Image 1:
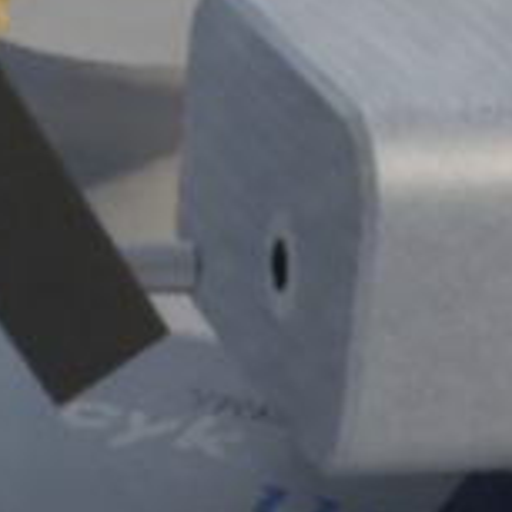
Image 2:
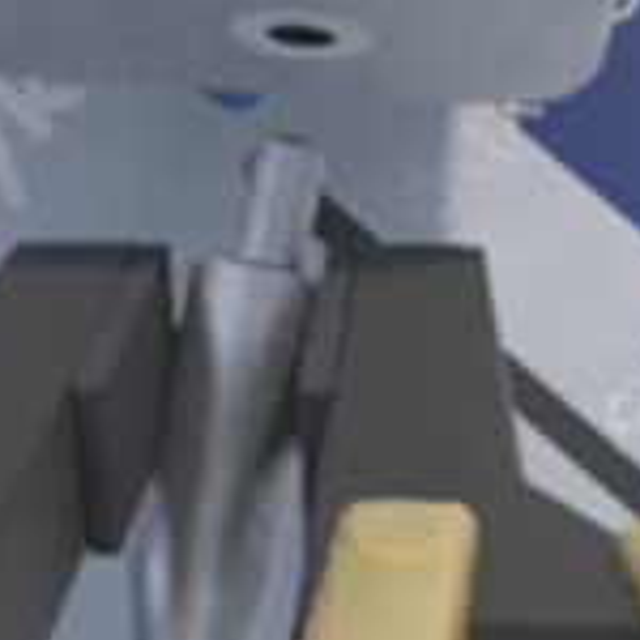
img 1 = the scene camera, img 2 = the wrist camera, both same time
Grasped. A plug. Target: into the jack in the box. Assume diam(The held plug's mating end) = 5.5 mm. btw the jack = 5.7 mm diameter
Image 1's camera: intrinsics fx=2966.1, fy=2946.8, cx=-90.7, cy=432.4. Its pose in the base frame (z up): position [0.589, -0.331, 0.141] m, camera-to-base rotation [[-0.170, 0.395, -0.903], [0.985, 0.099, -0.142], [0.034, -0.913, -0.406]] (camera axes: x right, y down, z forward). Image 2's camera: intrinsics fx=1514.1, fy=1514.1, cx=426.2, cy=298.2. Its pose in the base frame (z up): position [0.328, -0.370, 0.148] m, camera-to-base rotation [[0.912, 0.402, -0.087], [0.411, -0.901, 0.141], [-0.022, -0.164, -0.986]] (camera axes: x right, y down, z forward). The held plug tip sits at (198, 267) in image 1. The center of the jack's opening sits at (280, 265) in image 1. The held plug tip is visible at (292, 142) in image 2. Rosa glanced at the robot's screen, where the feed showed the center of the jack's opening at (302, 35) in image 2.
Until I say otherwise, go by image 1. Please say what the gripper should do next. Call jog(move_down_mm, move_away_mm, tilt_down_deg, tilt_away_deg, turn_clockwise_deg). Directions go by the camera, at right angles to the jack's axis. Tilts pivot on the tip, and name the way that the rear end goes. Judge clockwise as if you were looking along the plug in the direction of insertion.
jog(0.0, 0.0, 2, -6, 0)
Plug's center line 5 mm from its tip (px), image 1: (150, 267)
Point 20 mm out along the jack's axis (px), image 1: (91, 271)
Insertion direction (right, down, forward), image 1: [0.98, -0.04, 0.18]
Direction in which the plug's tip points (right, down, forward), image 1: [1.00, 0.00, 0.07]
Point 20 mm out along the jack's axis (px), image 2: (280, 285)
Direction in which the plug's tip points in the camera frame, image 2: [0.19, -0.97, 0.15]
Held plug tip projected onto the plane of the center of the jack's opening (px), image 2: (301, 35)
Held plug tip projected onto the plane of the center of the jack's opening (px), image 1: (280, 264)
